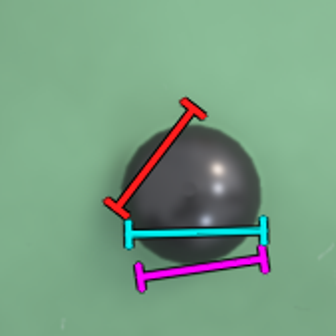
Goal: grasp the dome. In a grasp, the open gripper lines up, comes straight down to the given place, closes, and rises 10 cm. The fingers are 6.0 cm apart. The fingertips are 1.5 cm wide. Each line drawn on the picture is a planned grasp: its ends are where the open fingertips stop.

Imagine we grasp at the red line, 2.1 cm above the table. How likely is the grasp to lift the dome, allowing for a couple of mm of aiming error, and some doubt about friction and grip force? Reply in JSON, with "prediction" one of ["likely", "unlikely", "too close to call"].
{"prediction": "unlikely"}
